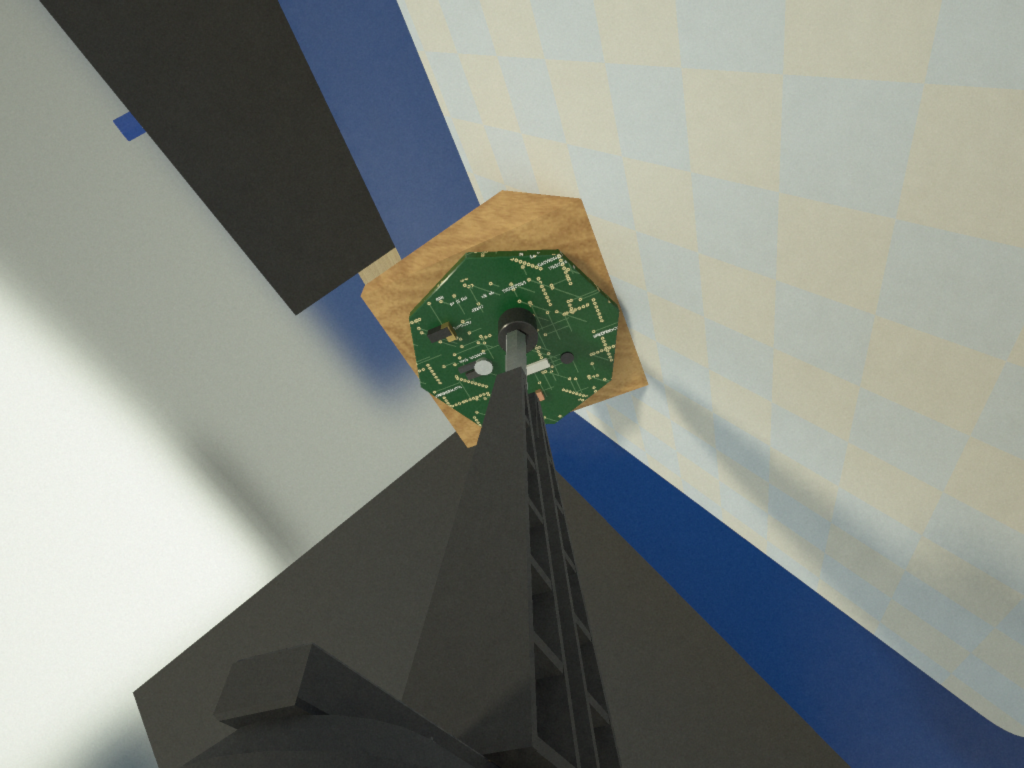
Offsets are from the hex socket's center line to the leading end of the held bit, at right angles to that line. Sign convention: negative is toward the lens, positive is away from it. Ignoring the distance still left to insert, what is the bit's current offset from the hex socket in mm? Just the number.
-3
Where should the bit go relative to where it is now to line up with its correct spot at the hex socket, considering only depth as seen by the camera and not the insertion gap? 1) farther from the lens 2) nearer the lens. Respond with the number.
1
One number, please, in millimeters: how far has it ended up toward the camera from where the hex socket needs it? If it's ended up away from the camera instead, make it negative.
+3 mm
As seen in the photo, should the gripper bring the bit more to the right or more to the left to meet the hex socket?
It should bring it more to the right.
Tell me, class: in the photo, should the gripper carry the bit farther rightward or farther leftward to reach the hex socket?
It should carry it farther rightward.
